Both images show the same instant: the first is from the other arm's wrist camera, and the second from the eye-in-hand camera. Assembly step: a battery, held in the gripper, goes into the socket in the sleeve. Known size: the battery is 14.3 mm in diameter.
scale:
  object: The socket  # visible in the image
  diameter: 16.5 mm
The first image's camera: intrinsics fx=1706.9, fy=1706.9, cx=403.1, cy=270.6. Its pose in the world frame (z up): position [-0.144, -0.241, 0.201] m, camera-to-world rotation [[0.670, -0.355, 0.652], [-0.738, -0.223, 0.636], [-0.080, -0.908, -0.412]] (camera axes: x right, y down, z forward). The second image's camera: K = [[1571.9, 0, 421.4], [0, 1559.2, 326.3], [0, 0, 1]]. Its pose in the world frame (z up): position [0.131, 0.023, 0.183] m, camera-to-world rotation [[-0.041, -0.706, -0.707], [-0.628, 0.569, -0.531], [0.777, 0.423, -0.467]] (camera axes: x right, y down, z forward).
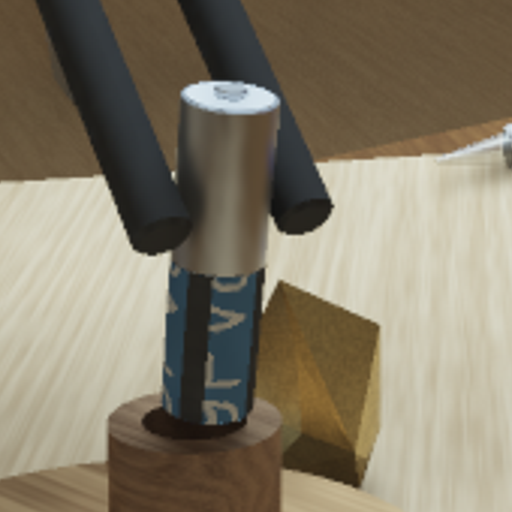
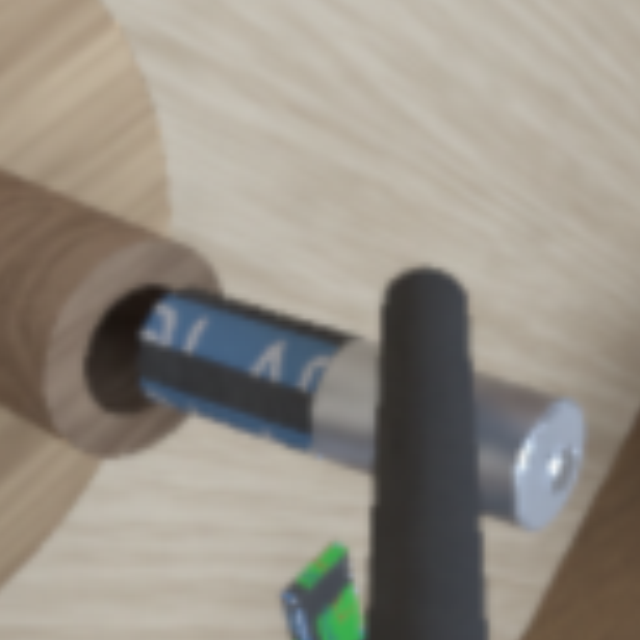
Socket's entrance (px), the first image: [194, 420]
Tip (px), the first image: [207, 403]
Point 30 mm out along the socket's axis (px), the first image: [192, 235]
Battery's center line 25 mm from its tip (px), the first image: [218, 255]
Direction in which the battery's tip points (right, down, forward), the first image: [-0.11, 0.91, 0.39]
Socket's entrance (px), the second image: [140, 350]
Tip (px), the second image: [177, 345]
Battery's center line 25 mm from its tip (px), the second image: [352, 401]
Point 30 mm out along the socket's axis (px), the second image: [323, 439]
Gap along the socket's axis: 3.5 mm
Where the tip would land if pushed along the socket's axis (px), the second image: [158, 335]
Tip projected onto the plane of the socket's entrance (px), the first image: [207, 424]

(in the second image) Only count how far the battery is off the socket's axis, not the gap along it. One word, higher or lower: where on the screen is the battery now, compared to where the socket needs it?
higher

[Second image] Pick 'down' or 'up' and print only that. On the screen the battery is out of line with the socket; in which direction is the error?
up

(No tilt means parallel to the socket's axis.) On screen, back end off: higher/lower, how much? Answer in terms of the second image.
Higher, 6°

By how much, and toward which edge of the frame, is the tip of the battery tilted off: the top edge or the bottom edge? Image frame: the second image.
6° toward the bottom edge

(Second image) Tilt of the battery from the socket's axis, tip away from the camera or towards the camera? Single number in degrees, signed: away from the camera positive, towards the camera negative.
-6

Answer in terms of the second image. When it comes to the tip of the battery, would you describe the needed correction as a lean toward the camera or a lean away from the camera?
Away
